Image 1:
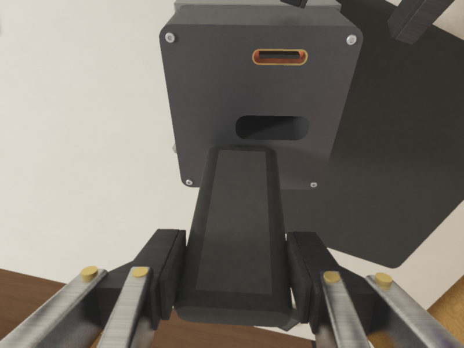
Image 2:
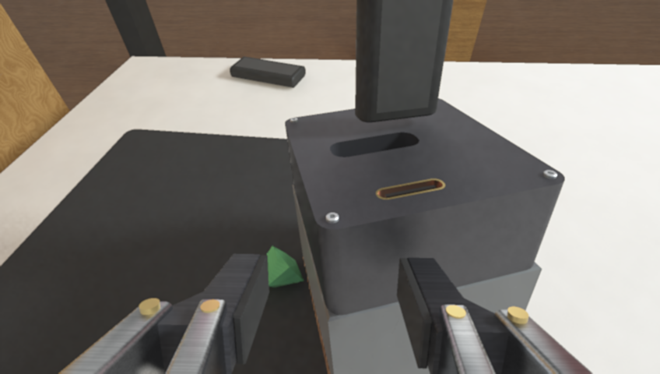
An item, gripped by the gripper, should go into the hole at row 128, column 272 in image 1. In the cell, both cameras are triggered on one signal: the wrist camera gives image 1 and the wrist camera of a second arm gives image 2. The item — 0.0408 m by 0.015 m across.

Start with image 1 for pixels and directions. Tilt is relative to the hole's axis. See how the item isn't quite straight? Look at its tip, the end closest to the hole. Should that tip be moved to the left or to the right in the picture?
Left
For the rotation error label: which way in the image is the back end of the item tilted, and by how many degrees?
Left, 2.0°
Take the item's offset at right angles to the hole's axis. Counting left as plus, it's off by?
18.2 mm
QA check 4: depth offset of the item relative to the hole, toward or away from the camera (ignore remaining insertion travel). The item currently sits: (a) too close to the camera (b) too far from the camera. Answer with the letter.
b
